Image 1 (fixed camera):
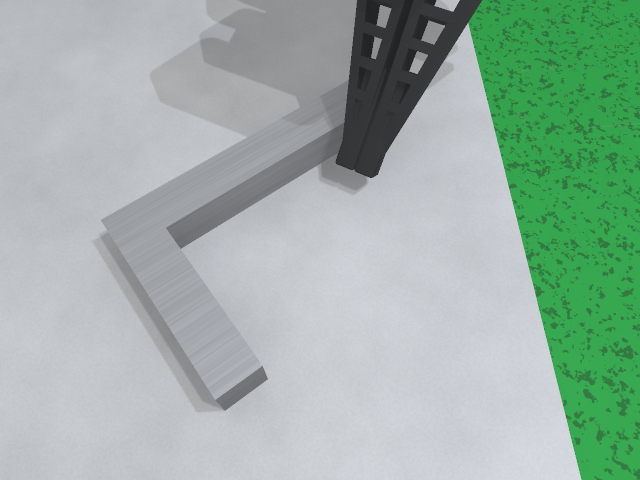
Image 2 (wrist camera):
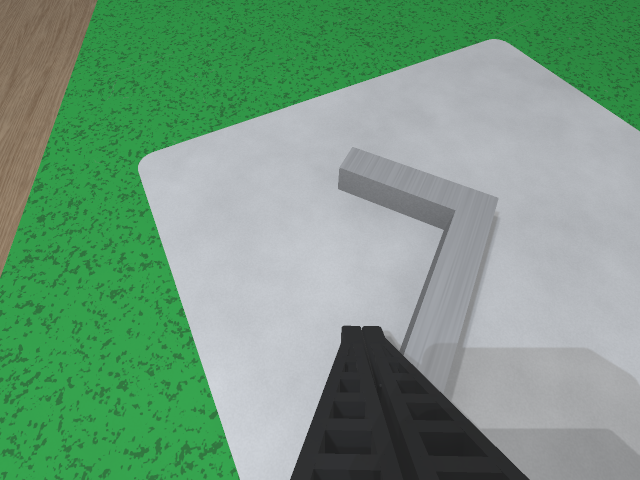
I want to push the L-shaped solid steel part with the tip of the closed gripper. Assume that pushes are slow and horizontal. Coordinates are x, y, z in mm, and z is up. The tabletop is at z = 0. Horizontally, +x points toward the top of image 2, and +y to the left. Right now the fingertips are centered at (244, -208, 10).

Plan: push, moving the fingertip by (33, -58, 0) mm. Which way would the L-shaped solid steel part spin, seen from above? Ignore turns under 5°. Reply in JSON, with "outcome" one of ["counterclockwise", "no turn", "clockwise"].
{"outcome": "counterclockwise"}

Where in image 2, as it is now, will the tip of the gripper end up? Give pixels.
(485, 262)

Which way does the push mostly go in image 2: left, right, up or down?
right

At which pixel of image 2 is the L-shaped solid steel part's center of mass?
(424, 261)

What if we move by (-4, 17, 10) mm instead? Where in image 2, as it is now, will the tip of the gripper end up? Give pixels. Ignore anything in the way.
(318, 339)
